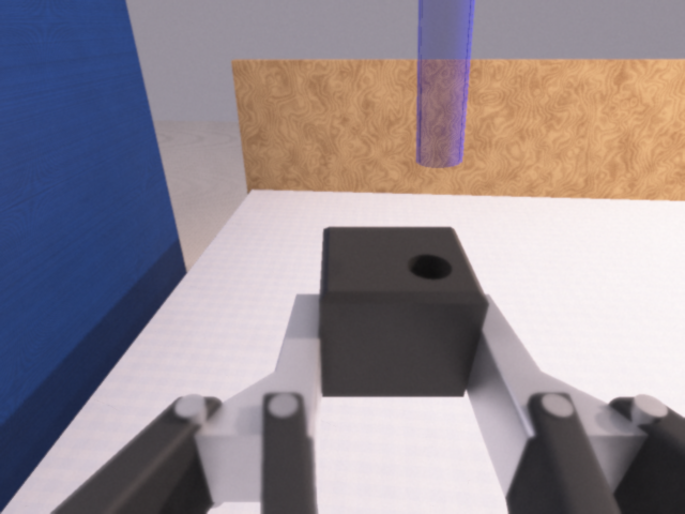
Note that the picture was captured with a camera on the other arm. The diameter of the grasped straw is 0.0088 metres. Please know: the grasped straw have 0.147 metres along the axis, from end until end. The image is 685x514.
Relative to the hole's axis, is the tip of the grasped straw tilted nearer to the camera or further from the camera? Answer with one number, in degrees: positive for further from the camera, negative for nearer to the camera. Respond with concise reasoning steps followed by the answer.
Tip at (439, 160)
20 mm back along its center line: (444, 45)
If it were straight, that would be at (455, 45)
The difference has a component of 0.1 px further from the camera
At about 0.8 px/mm, that's 0.1 / 0.8 = 0.1 mm
Its back end leans asin(0.1 / 20) = 0° that way
Final answer: 0
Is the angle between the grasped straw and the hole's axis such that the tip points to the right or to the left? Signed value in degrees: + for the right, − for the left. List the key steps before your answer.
Tip at (439, 160)
20 mm back along its center line: (444, 45)
If it were straight, that would be at (455, 45)
The difference has a component of 11.3 px to the left
At about 6.03 px/mm, that's 11.3 / 6.03 = 1.9 mm
Its back end leans asin(1.9 / 20) = 5° that way, so its tip points to the right
Final answer: 5
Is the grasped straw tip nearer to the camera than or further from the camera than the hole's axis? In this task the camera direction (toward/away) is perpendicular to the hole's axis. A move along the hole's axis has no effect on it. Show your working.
Tip at (439, 160), hole at (429, 266)
Gap along the axis ≈ 22.2 mm
Pushed straight in, it lands at (425, 254)
Its miss has a component of 11.4 px further from the camera
Scale that way ≈ 2.46 px/mm
Offset = 11.4 / 2.46 = 4.6 mm
Final answer: Further
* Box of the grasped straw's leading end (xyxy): [416, 152, 462, 168]
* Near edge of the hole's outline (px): (427, 279)
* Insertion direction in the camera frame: [0.00, 0.82, 0.57]
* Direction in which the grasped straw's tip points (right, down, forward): [0.09, 0.83, 0.55]
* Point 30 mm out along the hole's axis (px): (451, 127)
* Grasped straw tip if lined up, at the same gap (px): (444, 169)
